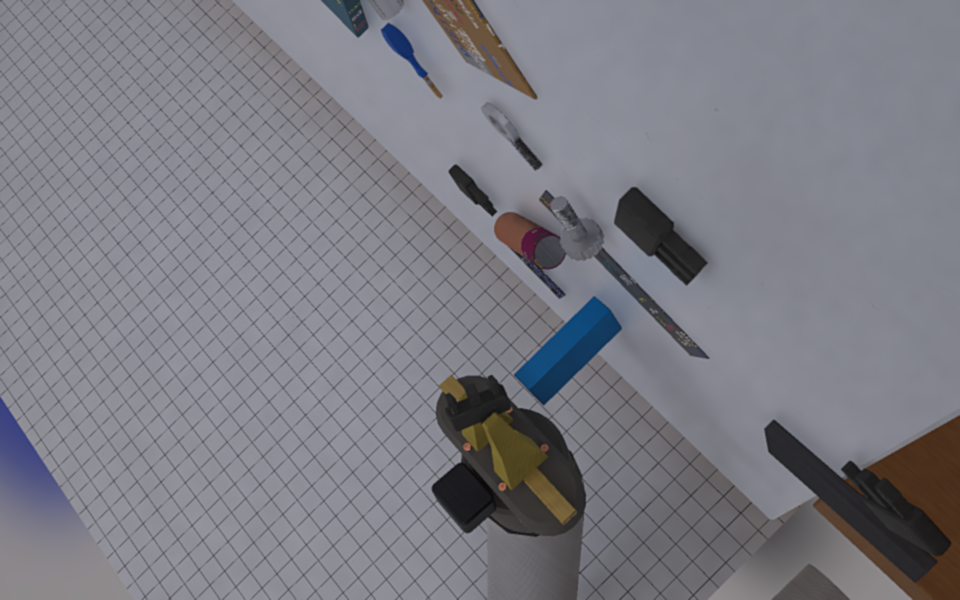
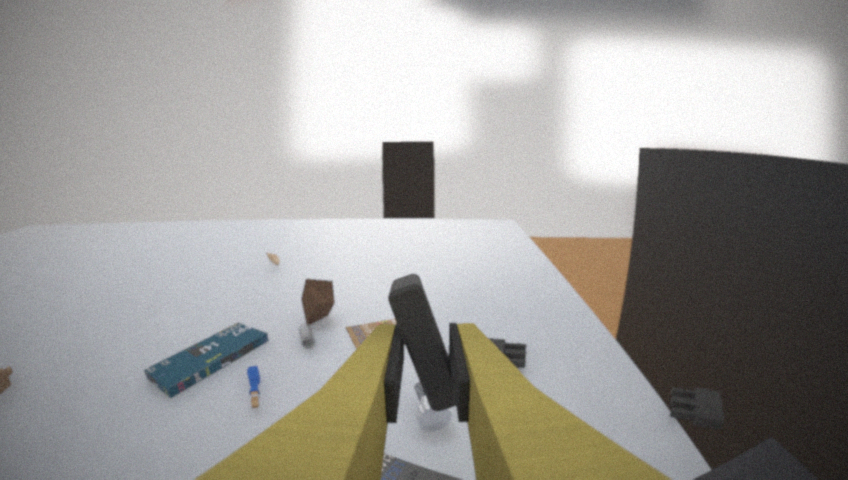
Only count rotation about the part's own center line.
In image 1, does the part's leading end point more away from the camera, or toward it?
Toward

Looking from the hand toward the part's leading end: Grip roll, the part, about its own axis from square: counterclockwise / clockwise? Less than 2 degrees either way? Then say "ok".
Counterclockwise

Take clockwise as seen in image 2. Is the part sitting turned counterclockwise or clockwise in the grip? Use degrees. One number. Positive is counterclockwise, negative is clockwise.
19

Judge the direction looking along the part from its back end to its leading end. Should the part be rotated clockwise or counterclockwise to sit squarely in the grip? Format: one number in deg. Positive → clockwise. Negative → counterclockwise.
19
